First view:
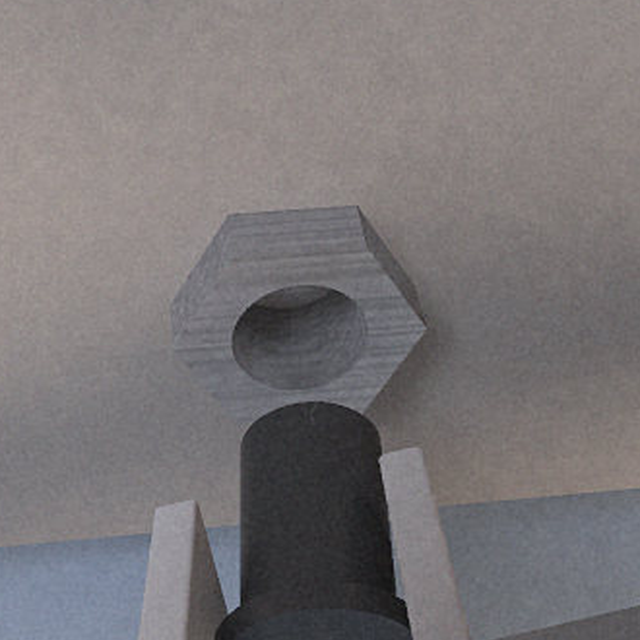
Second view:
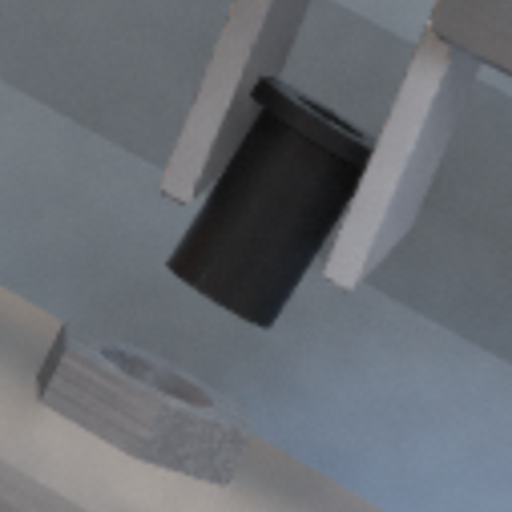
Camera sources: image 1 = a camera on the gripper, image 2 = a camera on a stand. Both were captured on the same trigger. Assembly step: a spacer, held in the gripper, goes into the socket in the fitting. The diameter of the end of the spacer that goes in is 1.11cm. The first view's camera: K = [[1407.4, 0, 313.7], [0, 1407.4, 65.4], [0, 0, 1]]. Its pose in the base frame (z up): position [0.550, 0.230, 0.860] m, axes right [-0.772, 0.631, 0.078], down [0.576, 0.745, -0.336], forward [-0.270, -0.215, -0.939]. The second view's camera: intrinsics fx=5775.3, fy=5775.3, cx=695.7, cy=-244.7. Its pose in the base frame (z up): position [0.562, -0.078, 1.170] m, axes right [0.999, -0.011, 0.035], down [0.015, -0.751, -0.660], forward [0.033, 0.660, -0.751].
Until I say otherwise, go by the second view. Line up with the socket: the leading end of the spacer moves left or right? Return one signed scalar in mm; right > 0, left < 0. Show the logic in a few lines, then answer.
Tip at (218, 295), socket at (157, 377)
Gap along the axis ≈ 8.4 mm
Pushed straight in, it lands at (176, 378)
Its miss has a component of 17.9 px right
Scale that way ≈ 11.15 px/mm
Offset = 17.9 / 11.15 = 1.6 mm
So: -1.6
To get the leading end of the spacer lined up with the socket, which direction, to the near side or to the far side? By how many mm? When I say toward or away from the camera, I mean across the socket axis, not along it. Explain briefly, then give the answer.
The second view: tip at (218, 295), socket at (157, 377)
The first view: tip at (310, 449), socket at (300, 338)
Let g be the gap along the axis, d the offset away from the second view's camera, and s the offset to the right in the second view
s ≈ 1.6 mm
In the second view it looks 8.9 mm out along the axis: 0.98 g + 0.18 d = 8.9
In the first view it looks 8.5 mm out along the axis: 0.67 g + 0.71 d + 0.19 s = 8.5
Solving: g = 8.4 mm, d = 3.6 mm
So: Near side, 3.6 mm
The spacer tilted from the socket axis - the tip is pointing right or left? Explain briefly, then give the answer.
Tip at (218, 295)
10 mm back along its center line: (277, 201)
If it were straight, that would be at (267, 196)
The difference has a component of 10.8 px right
At about 11.13 px/mm, that's 10.8 / 11.13 = 1.0 mm
Its tail end leans asin(1.0 / 10) = 6° that way, so its tip points left
So: Left
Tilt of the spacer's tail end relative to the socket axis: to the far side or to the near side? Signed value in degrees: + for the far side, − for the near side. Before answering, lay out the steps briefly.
If it were straight, the spacer would be seen about 81° from end-on
It's seen about 83° from end-on
Its tail end leans 83 - 81 = 2° to the far side, so its tip points to the near side
So: 2
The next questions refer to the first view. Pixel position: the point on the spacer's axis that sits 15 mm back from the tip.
(319, 621)
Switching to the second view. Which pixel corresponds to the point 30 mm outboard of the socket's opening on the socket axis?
(306, 78)
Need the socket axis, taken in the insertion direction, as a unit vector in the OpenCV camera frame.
[-0.45, 0.89, 0.04]
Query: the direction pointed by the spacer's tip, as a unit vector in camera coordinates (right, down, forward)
[-0.53, 0.85, 0.00]
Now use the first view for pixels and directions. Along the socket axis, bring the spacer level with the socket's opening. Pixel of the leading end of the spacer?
(299, 374)
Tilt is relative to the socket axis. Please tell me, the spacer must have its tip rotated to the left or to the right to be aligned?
To the left.
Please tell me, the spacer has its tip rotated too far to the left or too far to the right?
Too far to the right.
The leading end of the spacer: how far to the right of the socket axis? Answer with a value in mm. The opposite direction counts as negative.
-0.6
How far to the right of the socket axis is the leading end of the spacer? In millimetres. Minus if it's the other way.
-0.6
